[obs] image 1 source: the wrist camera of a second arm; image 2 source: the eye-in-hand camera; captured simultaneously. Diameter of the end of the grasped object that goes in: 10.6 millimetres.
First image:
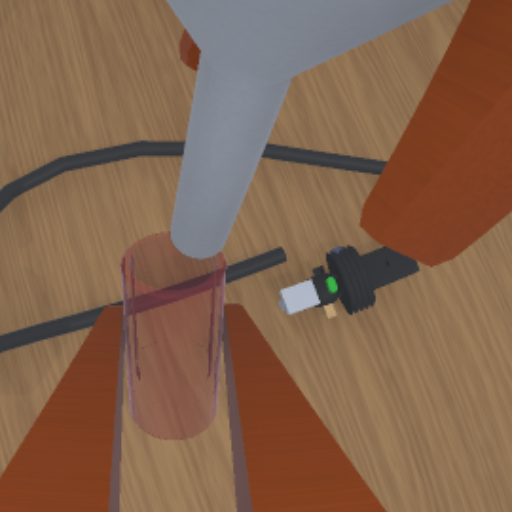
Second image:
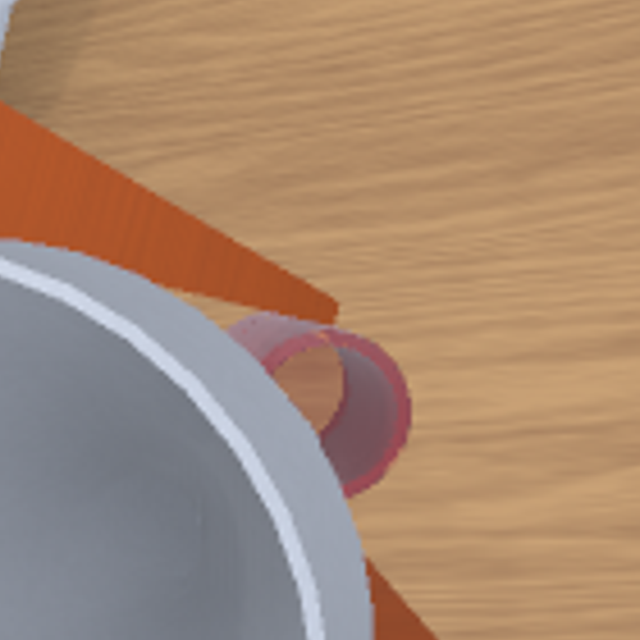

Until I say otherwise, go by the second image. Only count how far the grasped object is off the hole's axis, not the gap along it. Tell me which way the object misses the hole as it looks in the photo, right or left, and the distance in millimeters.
Left, 6.3 millimeters

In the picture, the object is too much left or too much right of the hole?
Too much left

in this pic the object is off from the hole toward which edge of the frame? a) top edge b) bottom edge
b

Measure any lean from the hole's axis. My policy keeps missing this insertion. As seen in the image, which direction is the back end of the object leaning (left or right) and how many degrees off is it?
Left, 22.4 degrees
